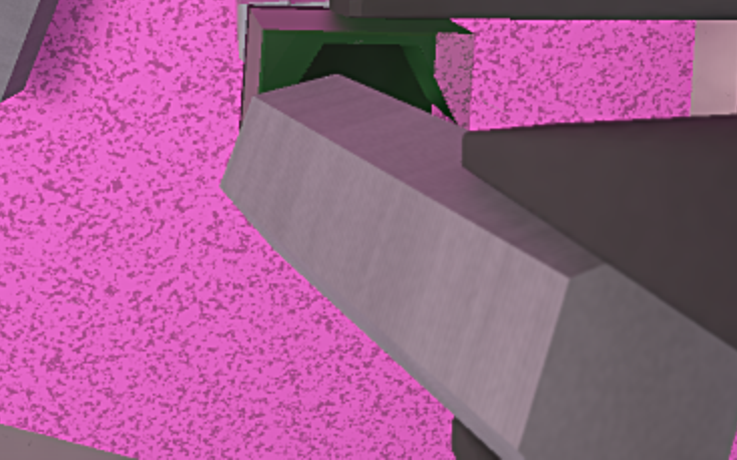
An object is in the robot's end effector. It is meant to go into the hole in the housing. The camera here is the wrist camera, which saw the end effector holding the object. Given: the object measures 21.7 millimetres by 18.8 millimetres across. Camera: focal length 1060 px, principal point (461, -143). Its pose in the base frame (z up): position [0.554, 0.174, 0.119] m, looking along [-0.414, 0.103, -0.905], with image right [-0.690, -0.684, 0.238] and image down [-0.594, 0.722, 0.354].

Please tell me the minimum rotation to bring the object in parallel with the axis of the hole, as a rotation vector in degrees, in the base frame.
[-9, 9, 5]
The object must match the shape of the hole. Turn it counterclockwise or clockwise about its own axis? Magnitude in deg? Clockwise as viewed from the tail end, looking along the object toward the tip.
clockwise, 12°
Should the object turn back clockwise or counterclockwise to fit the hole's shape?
clockwise
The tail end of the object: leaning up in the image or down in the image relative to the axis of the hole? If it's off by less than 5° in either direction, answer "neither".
neither
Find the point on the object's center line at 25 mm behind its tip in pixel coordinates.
(398, 220)
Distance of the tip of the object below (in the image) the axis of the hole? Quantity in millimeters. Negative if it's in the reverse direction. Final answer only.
1.4
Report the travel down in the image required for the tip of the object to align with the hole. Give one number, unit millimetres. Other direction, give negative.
-1.4
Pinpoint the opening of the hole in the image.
(366, 128)
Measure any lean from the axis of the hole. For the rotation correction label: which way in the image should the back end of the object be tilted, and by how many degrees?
Left, 14°
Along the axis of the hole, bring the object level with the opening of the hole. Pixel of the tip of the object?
(298, 143)
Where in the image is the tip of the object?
(306, 160)
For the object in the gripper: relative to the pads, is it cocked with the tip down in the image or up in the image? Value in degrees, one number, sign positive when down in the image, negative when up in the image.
0
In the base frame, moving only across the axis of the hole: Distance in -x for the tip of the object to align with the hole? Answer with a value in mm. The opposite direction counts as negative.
6.0
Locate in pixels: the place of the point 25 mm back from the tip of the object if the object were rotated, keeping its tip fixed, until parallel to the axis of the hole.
(341, 232)
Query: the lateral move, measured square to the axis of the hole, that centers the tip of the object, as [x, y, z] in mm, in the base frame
[-6.0, -6.5, -0.7]
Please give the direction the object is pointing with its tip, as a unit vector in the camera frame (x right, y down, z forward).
[-0.50, 0.01, 0.87]
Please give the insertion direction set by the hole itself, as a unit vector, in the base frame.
[-0.20, 0.28, -0.94]
